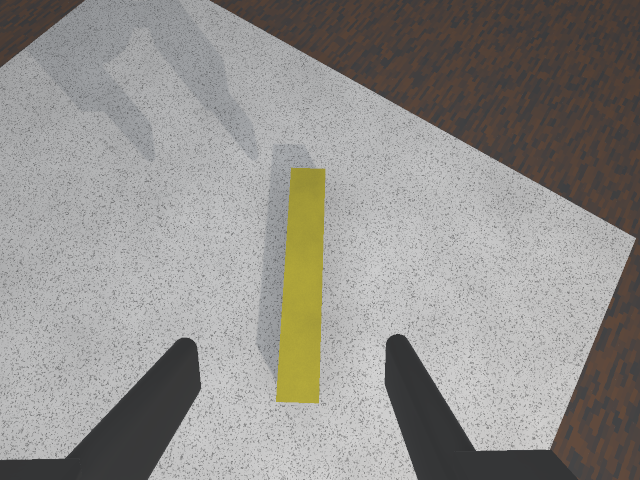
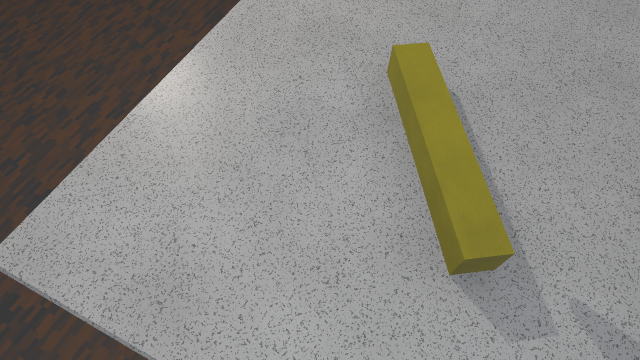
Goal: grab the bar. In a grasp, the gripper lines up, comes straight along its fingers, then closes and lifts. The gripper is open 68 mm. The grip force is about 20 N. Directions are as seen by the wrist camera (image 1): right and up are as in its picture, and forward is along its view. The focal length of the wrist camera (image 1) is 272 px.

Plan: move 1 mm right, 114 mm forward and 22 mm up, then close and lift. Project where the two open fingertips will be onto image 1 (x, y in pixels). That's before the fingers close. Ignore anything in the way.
(265, 271) and (351, 270)

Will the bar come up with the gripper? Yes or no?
Yes

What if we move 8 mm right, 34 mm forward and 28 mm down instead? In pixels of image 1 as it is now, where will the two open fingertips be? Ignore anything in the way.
(246, 391) and (384, 389)

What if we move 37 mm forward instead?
(232, 332) and (367, 330)
